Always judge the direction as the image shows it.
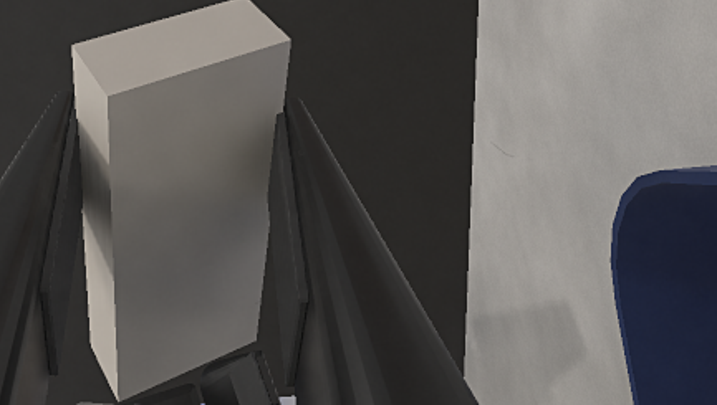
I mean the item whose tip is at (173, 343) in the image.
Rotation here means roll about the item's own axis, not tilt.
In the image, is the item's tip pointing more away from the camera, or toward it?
away
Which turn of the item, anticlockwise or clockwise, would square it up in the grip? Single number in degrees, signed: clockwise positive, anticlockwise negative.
29
